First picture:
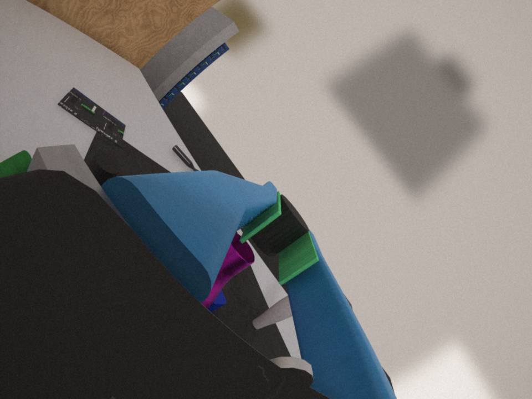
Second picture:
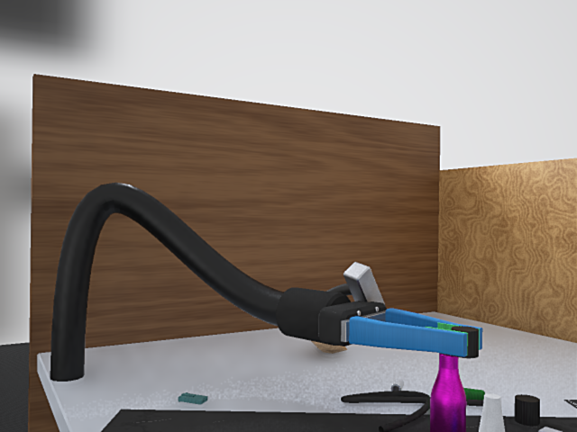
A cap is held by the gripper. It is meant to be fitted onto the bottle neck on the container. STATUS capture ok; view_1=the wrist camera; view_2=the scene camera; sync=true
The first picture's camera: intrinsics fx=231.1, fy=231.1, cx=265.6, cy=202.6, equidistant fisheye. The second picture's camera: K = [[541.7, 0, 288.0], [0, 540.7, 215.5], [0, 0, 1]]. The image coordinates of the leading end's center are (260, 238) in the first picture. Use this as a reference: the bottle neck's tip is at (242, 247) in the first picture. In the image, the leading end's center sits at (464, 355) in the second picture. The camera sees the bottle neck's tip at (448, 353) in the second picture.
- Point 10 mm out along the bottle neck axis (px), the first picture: (259, 235)
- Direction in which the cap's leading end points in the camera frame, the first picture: [-0.77, 0.60, 0.19]
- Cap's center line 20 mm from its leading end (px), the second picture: (464, 333)
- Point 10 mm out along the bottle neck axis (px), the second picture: (448, 343)
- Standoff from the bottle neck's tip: 3.3 mm
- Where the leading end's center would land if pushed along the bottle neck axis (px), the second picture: (464, 358)
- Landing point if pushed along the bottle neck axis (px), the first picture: (255, 242)
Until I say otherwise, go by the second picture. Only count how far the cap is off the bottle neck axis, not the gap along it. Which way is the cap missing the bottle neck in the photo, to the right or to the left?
It's missing it to the right.
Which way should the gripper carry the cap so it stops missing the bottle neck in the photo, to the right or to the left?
It should carry it to the left.
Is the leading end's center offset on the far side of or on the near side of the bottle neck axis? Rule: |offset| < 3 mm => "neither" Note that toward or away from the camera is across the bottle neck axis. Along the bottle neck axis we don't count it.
Near side
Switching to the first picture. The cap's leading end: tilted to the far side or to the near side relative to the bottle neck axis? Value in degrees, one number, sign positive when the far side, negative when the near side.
0.0
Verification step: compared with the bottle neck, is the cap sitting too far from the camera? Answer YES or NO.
YES
